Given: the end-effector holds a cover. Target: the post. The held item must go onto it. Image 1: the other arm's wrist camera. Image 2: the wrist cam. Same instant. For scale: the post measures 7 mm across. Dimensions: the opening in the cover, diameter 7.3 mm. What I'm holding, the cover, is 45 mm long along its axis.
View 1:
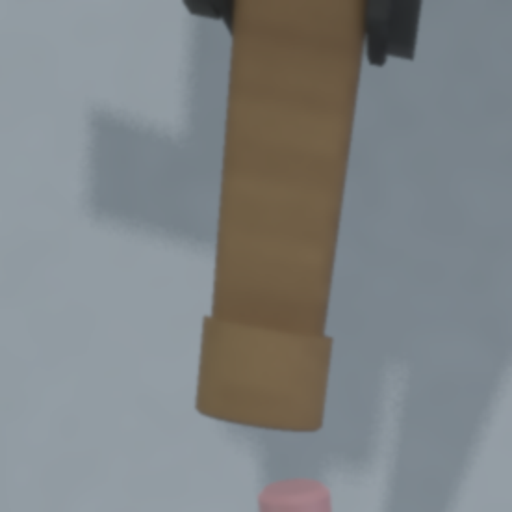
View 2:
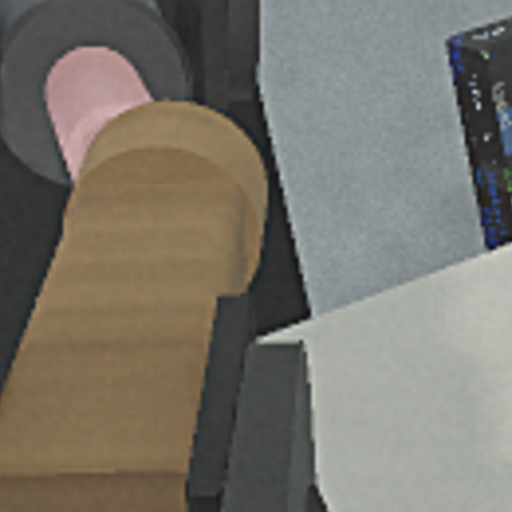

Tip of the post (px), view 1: [293, 486]

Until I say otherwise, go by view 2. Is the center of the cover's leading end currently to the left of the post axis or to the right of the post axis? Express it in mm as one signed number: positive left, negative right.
-2.6

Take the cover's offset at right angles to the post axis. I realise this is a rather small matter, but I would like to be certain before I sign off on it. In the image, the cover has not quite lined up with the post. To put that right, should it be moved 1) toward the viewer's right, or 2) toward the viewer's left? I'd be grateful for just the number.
2
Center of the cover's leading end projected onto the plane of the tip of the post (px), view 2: [162, 164]
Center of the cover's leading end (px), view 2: [174, 187]
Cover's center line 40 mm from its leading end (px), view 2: [101, 492]
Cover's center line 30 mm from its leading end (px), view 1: [296, 68]
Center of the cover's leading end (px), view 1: [259, 420]

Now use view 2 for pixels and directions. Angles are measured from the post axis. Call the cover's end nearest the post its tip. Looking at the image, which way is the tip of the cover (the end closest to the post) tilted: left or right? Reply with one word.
right
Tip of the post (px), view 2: [122, 158]
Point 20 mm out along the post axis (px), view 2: [156, 235]
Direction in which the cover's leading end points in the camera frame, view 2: [-0.04, -0.44, 0.90]

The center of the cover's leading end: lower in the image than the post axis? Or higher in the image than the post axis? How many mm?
Lower, 0.6 mm

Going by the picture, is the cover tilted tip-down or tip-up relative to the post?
tip-up

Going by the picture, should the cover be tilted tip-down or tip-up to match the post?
tip-down
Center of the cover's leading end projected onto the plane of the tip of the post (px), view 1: [267, 486]

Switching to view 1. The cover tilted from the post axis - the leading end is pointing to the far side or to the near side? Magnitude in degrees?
Near side, 6°

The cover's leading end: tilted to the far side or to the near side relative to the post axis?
Near side
